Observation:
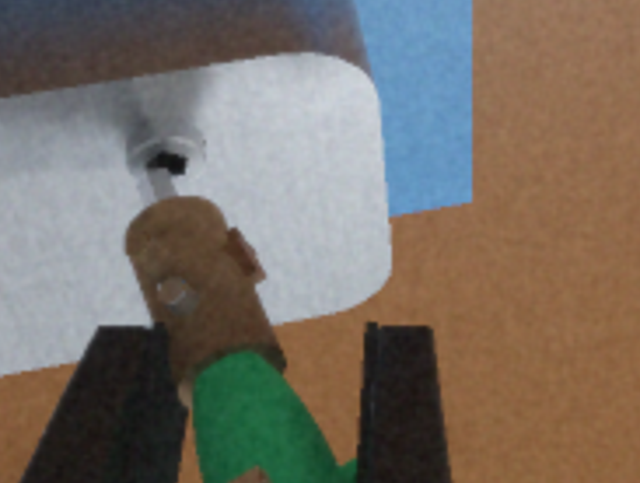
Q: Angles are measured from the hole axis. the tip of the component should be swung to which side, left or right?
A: right
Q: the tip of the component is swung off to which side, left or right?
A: left
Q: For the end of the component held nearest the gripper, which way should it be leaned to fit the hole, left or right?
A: left
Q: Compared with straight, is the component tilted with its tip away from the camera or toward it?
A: It's tilted with its tip away from the camera.
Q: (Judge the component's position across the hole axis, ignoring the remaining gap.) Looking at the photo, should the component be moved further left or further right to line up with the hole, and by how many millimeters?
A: Further right, 1.4 mm
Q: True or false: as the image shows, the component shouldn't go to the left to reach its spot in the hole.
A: True
